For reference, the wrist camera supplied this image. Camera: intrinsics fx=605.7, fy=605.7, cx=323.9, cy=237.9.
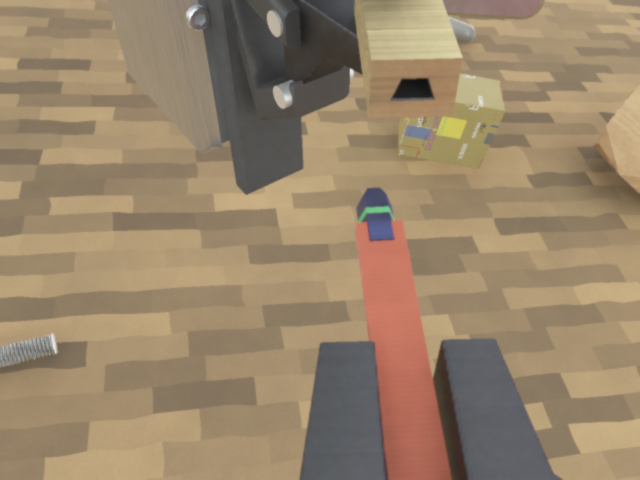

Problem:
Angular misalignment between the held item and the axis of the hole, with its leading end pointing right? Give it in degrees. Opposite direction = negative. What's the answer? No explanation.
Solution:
-1
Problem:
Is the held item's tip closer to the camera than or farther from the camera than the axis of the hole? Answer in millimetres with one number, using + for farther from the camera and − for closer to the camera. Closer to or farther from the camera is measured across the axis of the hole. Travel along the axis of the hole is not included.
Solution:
9.7
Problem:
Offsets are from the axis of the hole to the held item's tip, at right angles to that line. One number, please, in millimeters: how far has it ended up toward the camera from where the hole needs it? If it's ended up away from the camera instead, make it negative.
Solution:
-9.7 mm
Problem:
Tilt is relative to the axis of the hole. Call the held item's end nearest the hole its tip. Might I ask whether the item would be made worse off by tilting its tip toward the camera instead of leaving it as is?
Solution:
Yes
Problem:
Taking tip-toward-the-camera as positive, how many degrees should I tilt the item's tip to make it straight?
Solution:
-5 degrees
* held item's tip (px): (373, 191)
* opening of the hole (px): (413, 89)
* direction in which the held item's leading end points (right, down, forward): [-0.07, -0.79, 0.61]
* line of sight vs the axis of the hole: 35°
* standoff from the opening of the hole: 6.4 mm
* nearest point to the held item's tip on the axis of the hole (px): (420, 120)
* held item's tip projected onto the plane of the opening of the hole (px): (369, 159)
